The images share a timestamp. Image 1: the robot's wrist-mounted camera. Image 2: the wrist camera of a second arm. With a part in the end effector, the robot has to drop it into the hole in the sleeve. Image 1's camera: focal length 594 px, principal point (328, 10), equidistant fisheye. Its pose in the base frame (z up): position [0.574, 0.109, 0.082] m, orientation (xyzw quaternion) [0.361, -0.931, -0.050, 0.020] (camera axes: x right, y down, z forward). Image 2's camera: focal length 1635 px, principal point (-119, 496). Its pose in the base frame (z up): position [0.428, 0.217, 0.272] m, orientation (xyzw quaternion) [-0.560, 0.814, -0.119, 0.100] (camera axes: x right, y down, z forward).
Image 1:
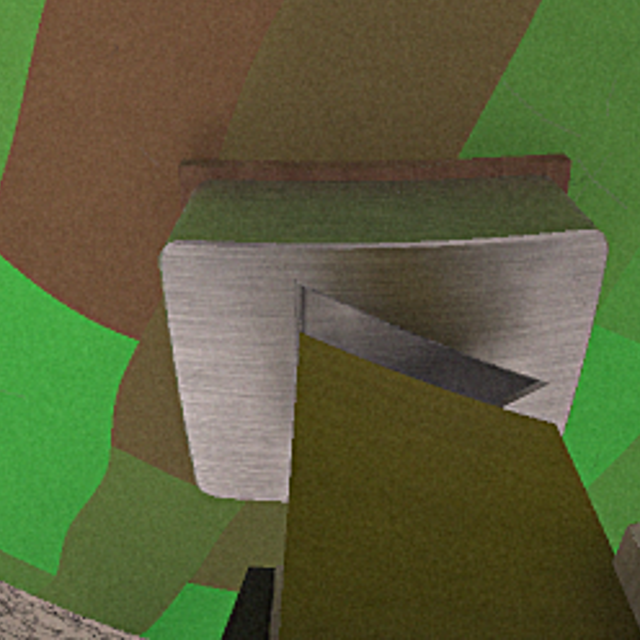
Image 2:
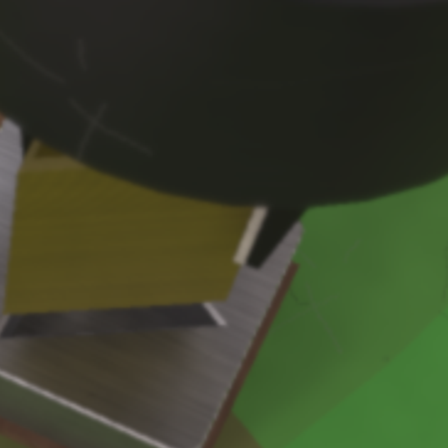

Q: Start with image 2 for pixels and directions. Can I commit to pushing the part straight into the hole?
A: Yes. It's lined up and straight, so guide it straight in.
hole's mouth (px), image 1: (385, 398)
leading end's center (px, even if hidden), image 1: (390, 434)
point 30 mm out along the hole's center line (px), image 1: (408, 592)
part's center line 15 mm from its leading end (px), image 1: (401, 529)
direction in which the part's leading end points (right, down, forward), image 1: [0.00, -0.11, 0.99]
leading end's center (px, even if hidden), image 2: (107, 252)
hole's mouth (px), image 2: (102, 271)
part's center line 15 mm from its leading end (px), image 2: (117, 209)
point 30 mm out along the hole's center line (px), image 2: (122, 183)
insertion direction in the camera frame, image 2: [0.03, 0.31, 0.95]
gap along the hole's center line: 0.0068 m
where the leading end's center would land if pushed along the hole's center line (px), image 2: (103, 271)
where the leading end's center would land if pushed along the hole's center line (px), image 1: (385, 398)
